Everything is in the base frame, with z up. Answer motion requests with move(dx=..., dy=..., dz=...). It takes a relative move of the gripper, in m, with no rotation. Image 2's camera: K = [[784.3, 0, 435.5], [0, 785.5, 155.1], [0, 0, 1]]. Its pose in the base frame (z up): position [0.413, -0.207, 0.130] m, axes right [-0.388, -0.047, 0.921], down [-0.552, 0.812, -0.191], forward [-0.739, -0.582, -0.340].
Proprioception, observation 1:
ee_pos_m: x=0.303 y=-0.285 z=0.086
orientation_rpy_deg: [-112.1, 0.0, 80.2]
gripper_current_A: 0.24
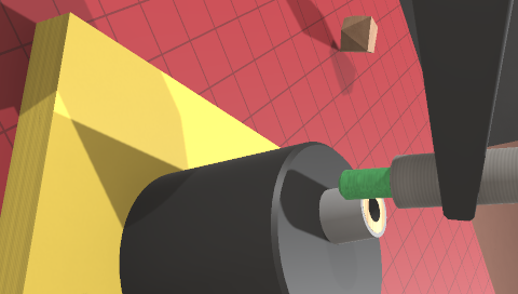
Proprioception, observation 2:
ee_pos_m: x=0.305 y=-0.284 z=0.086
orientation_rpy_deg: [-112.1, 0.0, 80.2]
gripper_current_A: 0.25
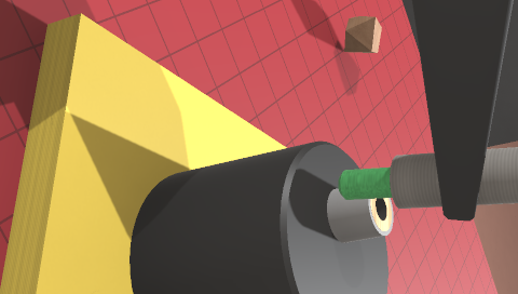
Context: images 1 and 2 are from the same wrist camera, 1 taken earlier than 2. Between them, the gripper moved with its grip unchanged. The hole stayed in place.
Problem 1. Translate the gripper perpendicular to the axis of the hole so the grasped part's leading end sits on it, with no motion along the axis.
move(dx=-0.030, dy=-0.015, dz=0.000)
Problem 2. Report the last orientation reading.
[-112.1, 0.0, 80.2]
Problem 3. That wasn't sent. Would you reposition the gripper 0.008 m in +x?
move(dx=0.008, dy=0.000, dz=0.000)
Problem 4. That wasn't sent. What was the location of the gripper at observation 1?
x=0.303 y=-0.285 z=0.086
